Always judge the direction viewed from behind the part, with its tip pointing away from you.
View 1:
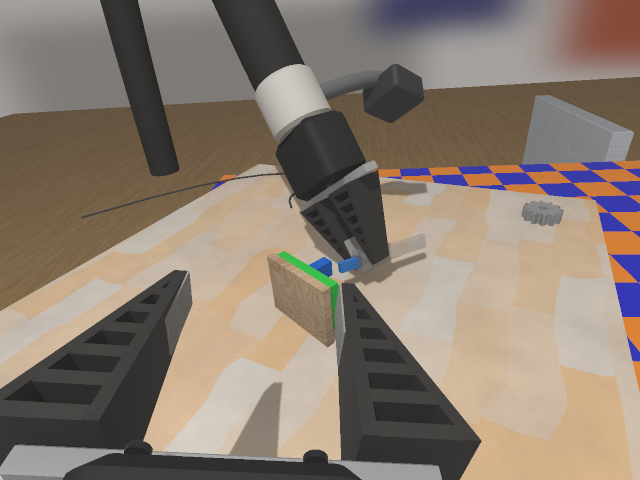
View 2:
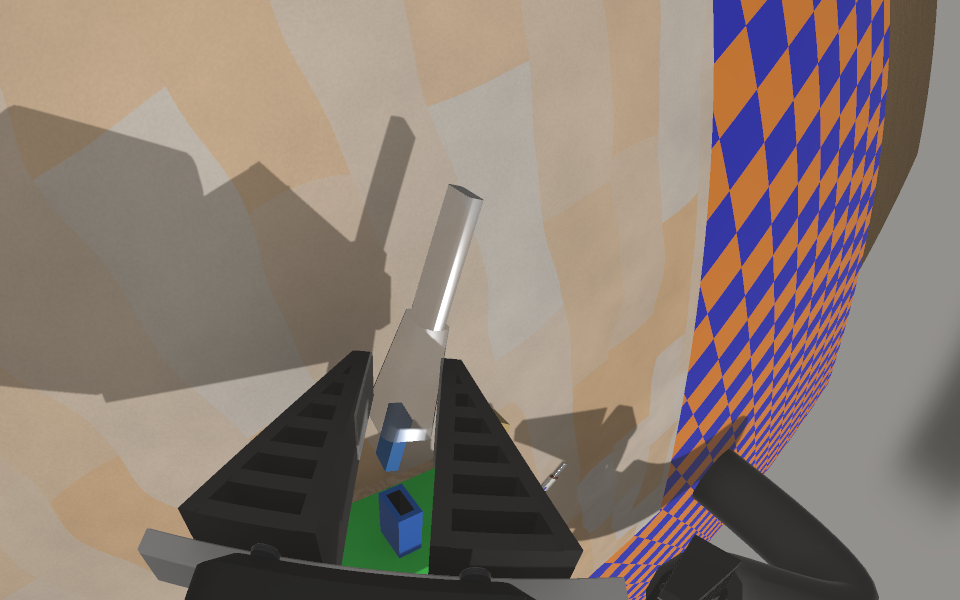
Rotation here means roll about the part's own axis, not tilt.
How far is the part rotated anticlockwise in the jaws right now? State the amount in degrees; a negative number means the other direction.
28
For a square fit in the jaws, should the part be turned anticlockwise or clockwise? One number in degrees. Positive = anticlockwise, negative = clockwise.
-28
